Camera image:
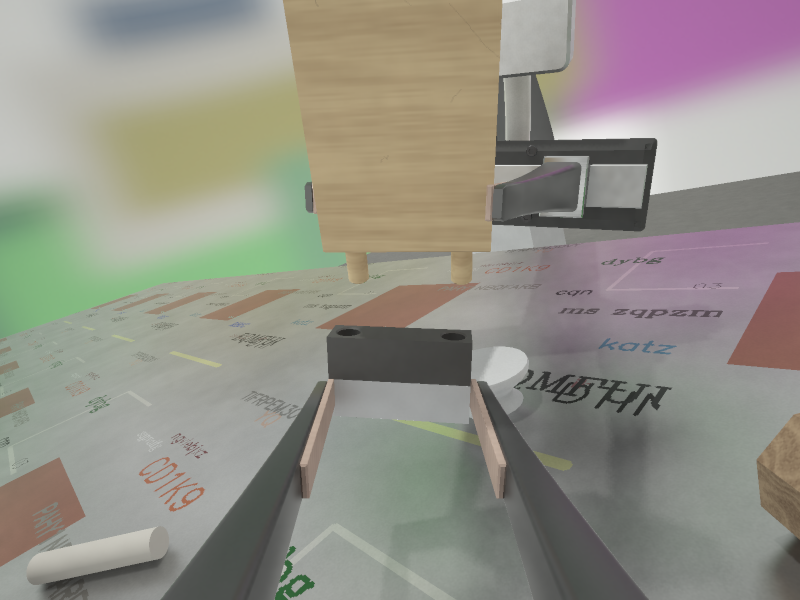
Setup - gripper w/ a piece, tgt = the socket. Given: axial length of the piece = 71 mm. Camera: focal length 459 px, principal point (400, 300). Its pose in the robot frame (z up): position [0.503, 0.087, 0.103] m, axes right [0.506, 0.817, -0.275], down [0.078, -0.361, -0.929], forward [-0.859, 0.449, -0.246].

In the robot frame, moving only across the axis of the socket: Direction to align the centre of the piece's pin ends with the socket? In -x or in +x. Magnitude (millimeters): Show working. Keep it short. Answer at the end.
Move right ≈ -2.5 mm, along [0.52, 0.81, -0.27]
Move away from the camera ≈ -7.1 mm, along [-0.84, 0.54, 0.02]
x: -2.5 × 0.52 + -7.1 × -0.84 = 4.7 mm
So: 4.7 mm +x
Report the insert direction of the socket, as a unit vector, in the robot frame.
[-0.16, -0.22, -0.96]
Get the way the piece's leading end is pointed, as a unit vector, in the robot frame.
[-0.35, -0.03, -0.94]
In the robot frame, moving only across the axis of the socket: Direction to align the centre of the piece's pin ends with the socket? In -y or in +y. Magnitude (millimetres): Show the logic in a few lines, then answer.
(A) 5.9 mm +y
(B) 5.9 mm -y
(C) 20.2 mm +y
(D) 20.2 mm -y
Move right ≈ -2.5 mm, along [0.52, 0.81, -0.27]
Move away from the camera ≈ -7.1 mm, along [-0.84, 0.54, 0.02]
y: -2.5 × 0.81 + -7.1 × 0.54 = -5.9 mm
So: B
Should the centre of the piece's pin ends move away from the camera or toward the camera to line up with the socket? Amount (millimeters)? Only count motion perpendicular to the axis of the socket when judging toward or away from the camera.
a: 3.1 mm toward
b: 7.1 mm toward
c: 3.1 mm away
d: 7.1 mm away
b
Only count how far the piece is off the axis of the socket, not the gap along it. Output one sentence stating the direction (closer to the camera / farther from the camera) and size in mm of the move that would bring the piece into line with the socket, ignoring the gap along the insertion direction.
Move it 7.1 mm closer to the camera.
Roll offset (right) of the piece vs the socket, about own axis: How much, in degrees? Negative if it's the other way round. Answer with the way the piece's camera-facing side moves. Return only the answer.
-1
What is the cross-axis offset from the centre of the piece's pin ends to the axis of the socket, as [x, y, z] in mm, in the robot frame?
[4.7, -5.9, 0.6]
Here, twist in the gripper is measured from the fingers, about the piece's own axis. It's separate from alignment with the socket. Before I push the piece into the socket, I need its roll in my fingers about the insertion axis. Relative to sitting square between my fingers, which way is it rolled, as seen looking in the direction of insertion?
Counterclockwise
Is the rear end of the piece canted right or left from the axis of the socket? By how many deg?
3° left
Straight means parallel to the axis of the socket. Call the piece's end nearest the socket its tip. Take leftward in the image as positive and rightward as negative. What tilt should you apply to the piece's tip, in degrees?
3°
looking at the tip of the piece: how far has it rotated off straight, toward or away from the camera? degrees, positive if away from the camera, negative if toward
+15°
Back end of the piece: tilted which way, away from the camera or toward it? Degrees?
Toward the camera, 15°
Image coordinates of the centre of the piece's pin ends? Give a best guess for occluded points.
(409, 280)
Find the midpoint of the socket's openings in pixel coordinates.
(400, 333)
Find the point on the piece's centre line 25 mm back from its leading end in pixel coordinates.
(404, 195)
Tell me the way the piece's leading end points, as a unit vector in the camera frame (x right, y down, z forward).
[0.06, 0.85, 0.52]
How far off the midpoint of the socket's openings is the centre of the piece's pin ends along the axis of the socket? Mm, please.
13.4 mm
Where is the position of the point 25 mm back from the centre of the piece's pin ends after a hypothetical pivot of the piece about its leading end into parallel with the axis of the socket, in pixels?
(410, 190)
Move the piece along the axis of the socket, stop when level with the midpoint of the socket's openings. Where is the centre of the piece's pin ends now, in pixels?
(409, 325)
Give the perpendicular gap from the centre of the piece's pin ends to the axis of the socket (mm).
7.6
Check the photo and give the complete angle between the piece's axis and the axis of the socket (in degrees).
15
